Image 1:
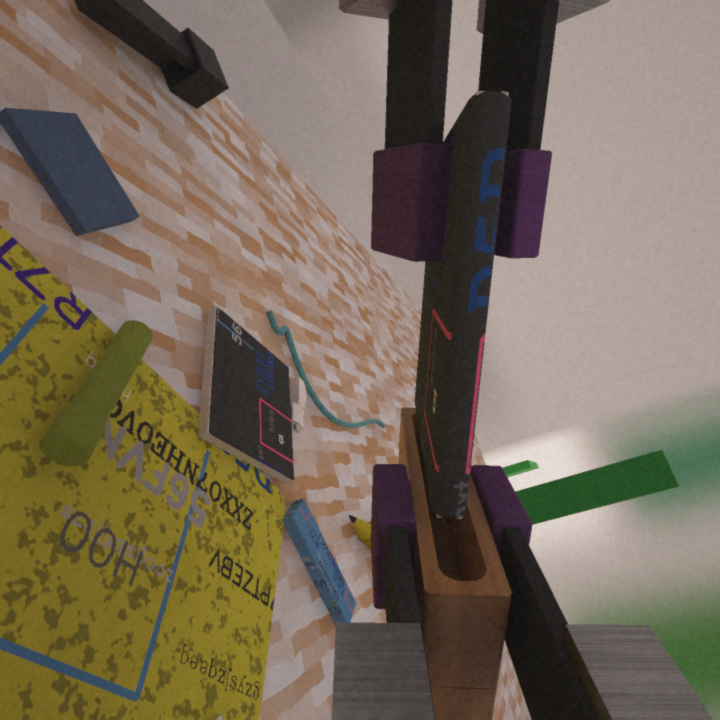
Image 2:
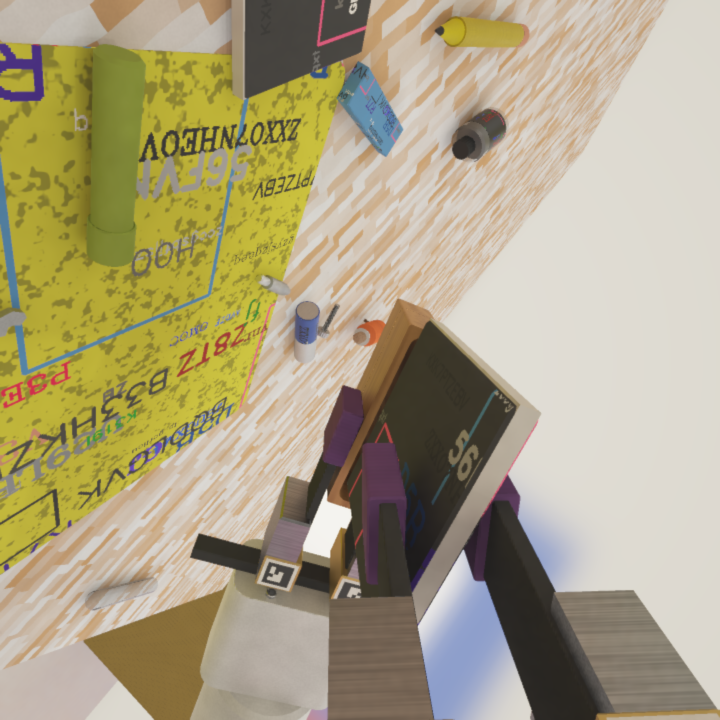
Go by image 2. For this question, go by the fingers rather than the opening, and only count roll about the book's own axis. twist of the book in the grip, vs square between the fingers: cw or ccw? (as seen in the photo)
cw

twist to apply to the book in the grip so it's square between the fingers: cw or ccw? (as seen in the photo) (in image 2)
ccw

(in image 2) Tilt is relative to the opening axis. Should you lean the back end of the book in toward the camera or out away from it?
away

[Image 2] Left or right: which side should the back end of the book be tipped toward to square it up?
Left

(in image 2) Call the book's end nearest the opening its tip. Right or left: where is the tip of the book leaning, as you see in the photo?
left

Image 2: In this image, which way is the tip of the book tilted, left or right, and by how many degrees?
Left, 3 degrees

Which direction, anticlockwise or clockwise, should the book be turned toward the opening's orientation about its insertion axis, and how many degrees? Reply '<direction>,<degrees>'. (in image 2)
anticlockwise,2

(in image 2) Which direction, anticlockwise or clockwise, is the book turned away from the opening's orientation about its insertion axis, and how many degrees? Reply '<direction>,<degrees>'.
clockwise,2

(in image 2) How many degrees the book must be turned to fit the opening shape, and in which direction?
2° counterclockwise

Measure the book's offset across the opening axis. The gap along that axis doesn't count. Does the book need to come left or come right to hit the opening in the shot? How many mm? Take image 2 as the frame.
Left, 5 mm

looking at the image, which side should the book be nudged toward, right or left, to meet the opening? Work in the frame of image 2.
left

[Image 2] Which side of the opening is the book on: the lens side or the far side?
the lens side

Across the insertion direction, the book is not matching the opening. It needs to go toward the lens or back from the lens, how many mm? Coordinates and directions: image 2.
Back from the lens, 8 mm.
